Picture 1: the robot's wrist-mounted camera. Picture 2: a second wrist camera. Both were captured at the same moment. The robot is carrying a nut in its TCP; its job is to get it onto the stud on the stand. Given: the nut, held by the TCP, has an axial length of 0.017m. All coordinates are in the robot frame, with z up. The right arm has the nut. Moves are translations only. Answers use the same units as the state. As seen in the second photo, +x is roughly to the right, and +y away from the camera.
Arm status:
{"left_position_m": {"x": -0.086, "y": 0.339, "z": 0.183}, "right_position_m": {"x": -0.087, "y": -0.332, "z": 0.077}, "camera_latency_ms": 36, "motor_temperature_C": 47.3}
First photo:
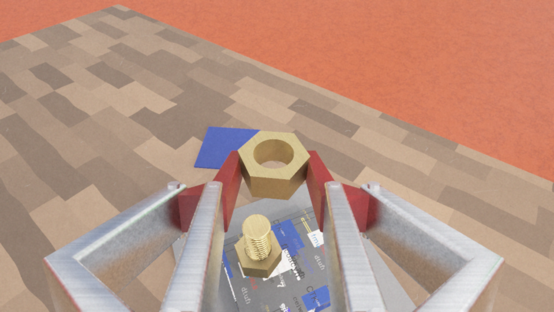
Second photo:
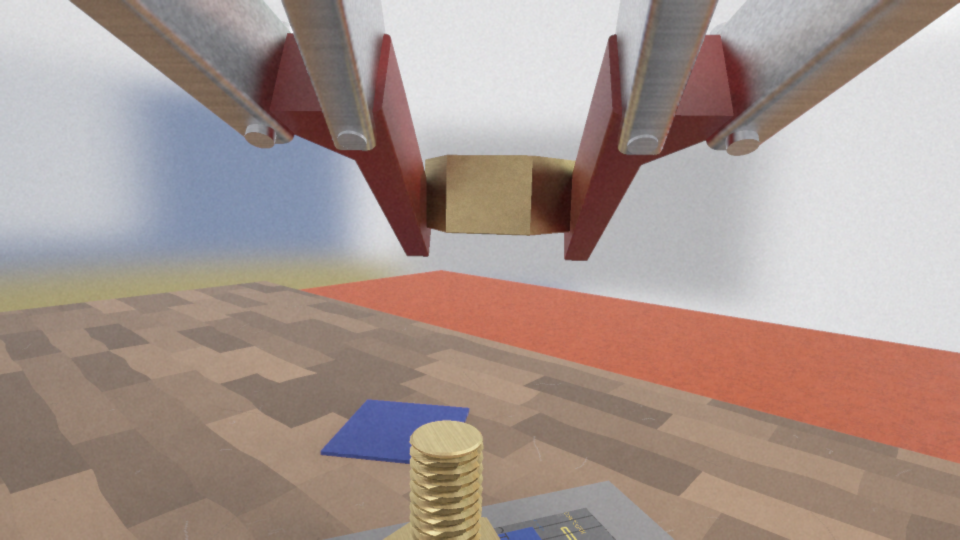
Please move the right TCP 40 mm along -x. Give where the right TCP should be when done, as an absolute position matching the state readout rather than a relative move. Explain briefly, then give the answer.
Now at {"x": -0.087, "y": -0.332, "z": 0.077}
Move by {"x": -0.040, "y": 0.000, "z": 0.000}
x: -0.087 - 0.040 = -0.127
y: -0.332 + 0.000 = -0.332
z: 0.077 + 0.000 = 0.077
Final answer: {"x": -0.127, "y": -0.332, "z": 0.077}
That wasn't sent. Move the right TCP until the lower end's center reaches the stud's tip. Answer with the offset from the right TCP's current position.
{"x": -0.012, "y": 0.001, "z": -0.055}
